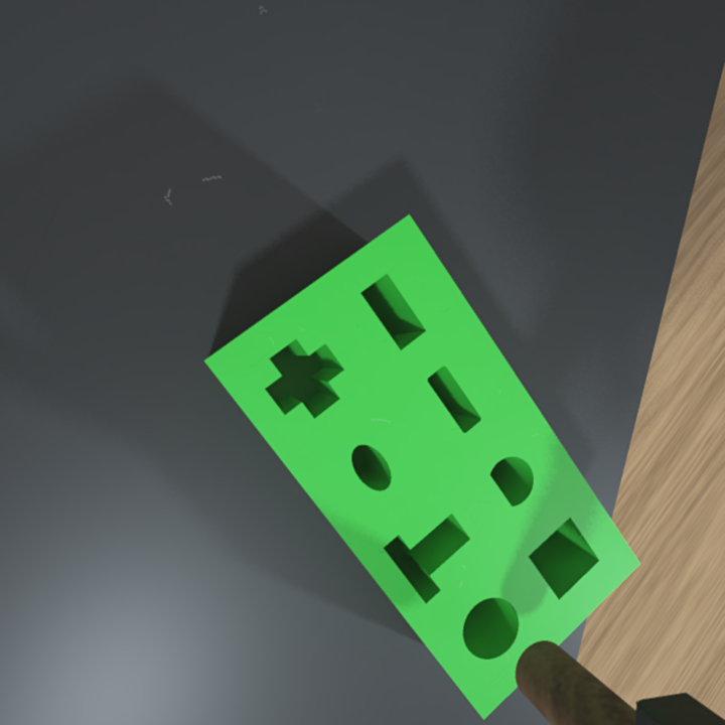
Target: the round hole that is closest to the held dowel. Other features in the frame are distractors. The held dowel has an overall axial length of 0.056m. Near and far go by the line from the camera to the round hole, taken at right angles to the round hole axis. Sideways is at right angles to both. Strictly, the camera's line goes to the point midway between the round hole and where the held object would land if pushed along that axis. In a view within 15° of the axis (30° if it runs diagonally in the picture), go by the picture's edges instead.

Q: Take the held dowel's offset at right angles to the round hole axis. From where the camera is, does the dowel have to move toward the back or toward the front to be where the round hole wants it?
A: front

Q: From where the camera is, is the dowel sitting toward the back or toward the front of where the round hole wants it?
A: back

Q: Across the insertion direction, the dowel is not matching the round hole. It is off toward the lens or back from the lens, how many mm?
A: Back from the lens, 3.9 mm.
